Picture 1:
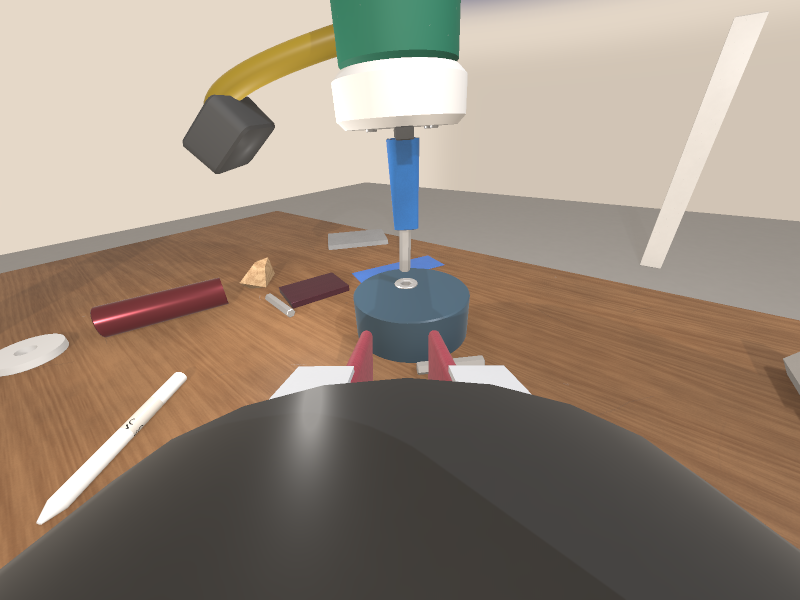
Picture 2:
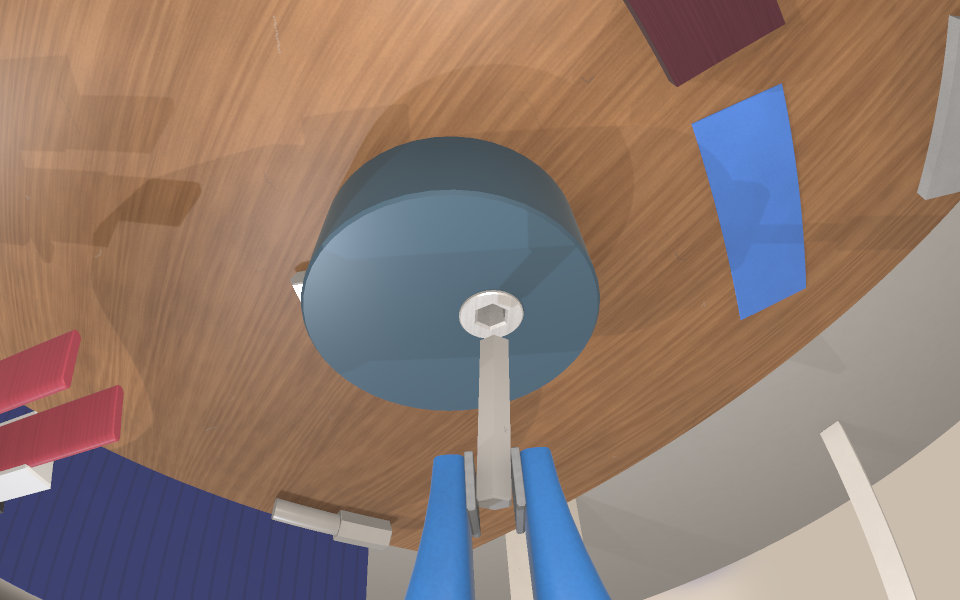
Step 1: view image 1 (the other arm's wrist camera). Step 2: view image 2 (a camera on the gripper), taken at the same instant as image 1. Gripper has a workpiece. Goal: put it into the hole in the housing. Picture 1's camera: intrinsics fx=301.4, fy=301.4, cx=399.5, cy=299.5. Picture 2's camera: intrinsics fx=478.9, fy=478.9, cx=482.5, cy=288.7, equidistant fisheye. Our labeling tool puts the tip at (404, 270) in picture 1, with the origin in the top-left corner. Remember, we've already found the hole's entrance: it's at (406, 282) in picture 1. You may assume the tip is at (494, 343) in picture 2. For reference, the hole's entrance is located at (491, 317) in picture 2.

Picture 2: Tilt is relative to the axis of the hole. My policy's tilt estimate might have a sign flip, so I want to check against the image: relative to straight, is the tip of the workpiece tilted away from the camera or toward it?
The tip is tilted toward the camera.
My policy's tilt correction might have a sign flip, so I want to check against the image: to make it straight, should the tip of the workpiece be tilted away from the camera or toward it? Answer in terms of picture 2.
The tip should be tilted away from the camera.
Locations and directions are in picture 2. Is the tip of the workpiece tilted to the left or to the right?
The tip is tilted to the right.
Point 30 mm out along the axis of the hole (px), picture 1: (405, 247)
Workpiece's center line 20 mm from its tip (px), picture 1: (405, 247)
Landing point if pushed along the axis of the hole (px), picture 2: (491, 315)
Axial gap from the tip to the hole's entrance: 11.2 mm
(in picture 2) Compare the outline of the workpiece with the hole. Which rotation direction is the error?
Counterclockwise
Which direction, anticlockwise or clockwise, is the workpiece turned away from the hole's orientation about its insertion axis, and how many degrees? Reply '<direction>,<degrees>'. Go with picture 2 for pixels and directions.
anticlockwise,7
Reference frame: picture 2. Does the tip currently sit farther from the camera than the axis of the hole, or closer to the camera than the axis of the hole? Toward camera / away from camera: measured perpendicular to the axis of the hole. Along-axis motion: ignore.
Closer
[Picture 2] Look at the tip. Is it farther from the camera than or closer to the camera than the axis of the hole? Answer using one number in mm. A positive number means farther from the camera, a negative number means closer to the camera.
-0.8
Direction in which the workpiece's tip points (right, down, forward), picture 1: [-0.01, 0.83, 0.55]
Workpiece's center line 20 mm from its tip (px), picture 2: (494, 405)
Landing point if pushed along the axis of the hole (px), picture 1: (405, 282)
